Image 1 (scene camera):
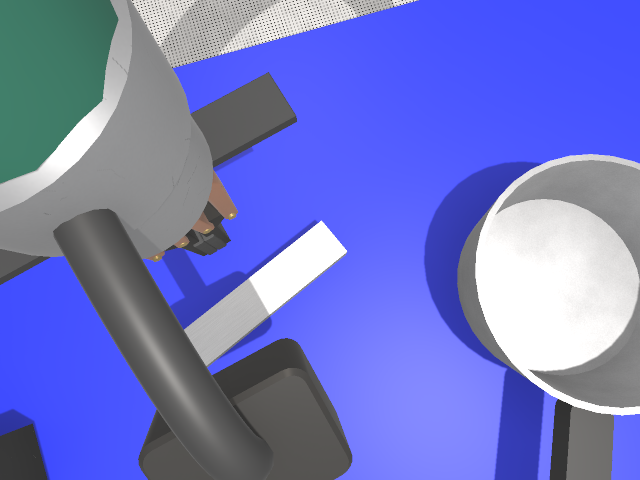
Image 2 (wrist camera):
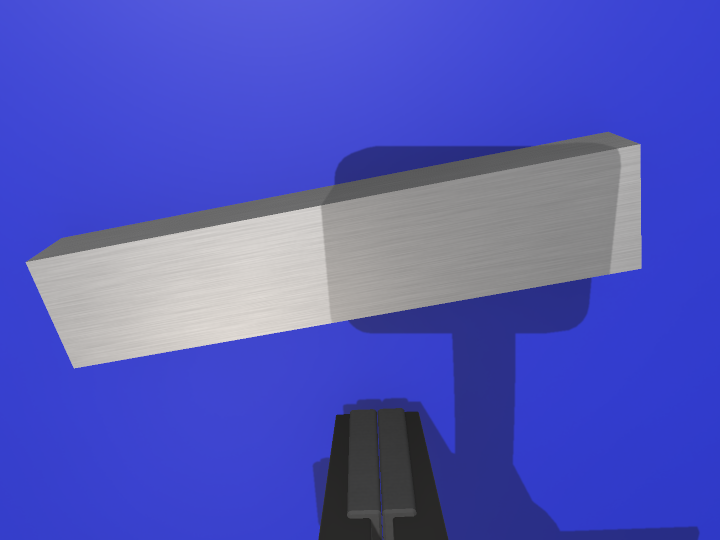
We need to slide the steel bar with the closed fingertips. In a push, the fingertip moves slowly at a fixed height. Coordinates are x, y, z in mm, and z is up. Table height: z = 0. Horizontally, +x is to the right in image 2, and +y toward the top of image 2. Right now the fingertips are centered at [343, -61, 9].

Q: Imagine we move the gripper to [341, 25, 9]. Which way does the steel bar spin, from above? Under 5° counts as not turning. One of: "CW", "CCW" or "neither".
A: CCW
